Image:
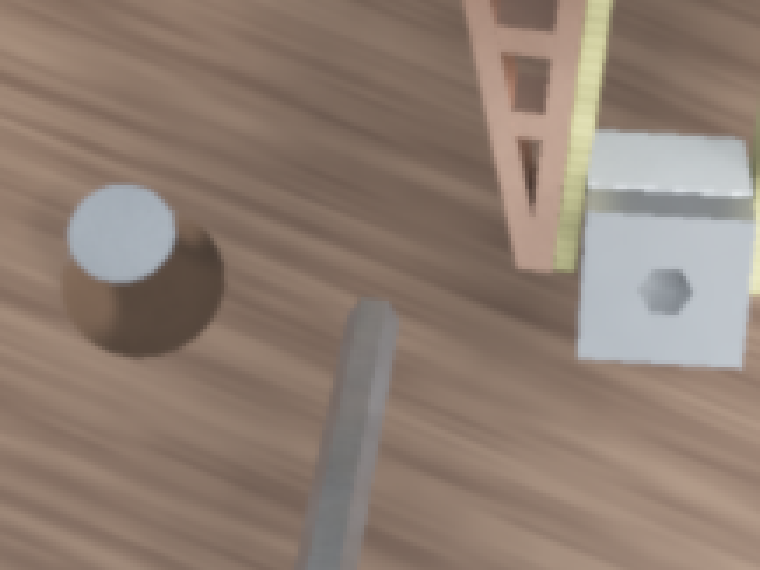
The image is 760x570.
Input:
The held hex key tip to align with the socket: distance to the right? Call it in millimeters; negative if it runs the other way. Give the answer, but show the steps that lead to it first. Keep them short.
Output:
Tip at [373, 315], socket at [665, 291]
Gap along the axis ≈ 11.6 mm
Pushed straight in, it lands at [388, 265]
Its miss has a component of 279.0 px to the left
Scale that way ≈ 10.31 px/mm
Offset = 279.0 / 10.31 = 27.1 mm
=> 27.1
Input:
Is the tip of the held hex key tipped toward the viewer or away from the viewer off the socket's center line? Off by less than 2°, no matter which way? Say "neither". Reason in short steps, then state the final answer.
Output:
If it were straight, the held hex key would be seen about 26° from end-on
It's seen about 36° from end-on
Its back end leans 36 - 26 = 10° away from the viewer, so its tip points toward the viewer
=> toward
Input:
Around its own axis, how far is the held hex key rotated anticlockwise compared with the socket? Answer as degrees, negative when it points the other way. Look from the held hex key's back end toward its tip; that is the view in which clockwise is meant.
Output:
-4
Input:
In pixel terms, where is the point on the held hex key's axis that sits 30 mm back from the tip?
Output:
[331, 537]
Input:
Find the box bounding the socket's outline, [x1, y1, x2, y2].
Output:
[639, 268, 692, 314]
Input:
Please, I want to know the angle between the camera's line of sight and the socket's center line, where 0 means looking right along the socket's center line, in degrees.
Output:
24°
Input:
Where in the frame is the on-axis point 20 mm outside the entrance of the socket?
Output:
[670, 385]
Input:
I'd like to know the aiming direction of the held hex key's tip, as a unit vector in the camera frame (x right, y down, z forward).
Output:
[0.03, -0.63, 0.77]
